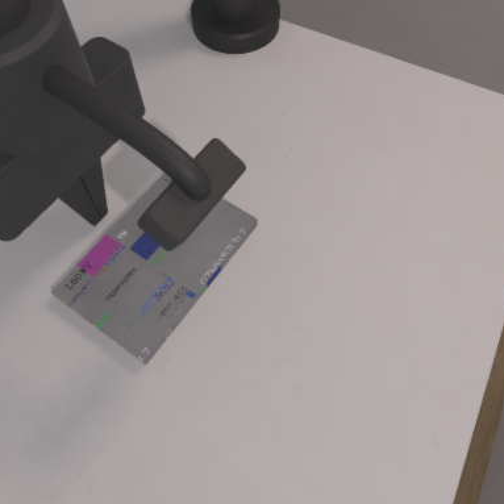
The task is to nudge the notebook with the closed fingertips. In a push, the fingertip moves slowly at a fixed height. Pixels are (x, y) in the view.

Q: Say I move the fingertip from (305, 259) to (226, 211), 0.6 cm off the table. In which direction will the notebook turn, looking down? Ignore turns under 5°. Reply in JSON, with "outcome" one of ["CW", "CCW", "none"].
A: {"outcome": "CCW"}
